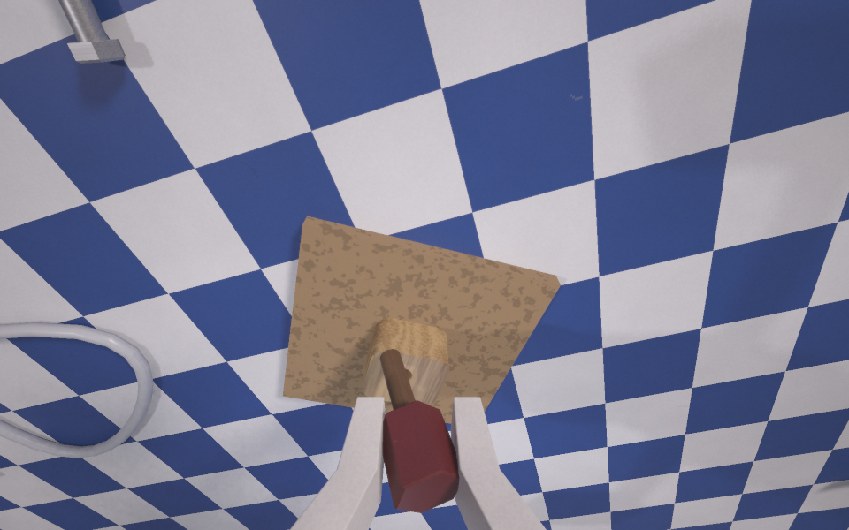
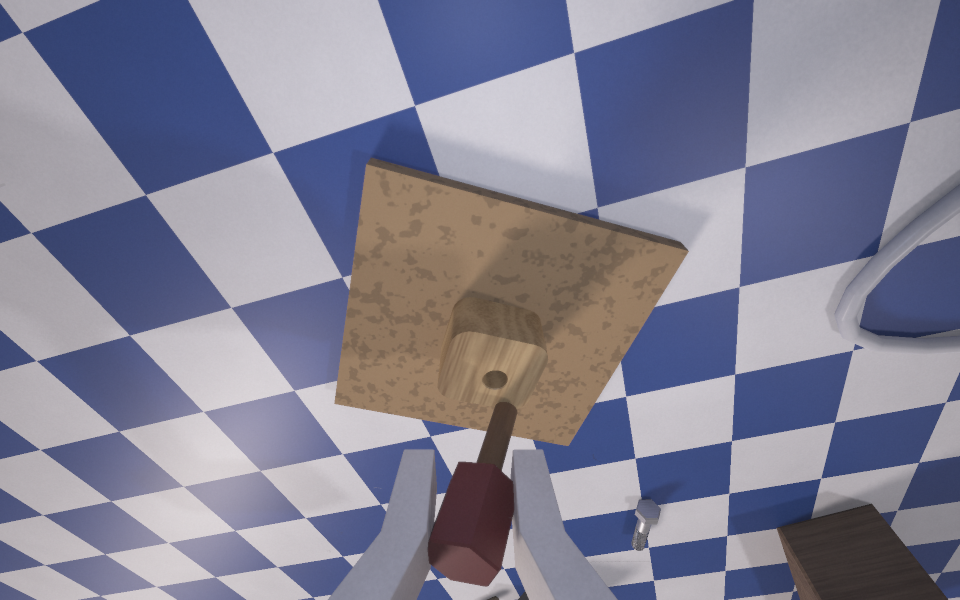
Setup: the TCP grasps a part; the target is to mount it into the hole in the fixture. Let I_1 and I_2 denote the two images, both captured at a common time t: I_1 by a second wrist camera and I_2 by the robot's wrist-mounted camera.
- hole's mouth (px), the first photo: (401, 375)
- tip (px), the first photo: (389, 355)
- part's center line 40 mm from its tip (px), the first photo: (425, 477)
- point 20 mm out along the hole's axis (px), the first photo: (398, 429)
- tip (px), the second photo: (506, 409)
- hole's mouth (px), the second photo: (495, 380)
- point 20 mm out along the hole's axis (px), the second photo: (498, 439)
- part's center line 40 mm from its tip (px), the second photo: (464, 546)
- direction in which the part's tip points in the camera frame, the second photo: [0.27, -0.54, 0.80]
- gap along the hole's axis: 1.0 mm
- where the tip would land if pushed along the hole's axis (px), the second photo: (506, 406)
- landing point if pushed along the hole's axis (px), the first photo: (390, 353)

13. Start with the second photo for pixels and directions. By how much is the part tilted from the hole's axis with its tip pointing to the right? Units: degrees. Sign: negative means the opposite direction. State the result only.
16

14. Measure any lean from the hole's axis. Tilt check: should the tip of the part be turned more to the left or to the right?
left

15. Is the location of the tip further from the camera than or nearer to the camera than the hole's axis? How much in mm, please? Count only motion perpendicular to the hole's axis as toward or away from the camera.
further, 10.9 mm

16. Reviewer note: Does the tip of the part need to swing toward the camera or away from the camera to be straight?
The tip needs to swing 2° toward the camera.

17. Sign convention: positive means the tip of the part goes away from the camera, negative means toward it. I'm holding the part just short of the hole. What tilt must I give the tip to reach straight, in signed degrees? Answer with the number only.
-2
